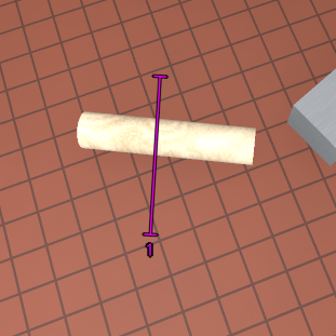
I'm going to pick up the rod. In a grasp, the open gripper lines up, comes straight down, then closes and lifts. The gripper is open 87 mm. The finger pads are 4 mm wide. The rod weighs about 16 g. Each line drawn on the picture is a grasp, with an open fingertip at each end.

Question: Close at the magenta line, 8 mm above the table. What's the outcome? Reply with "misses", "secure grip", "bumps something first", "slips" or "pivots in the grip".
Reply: secure grip
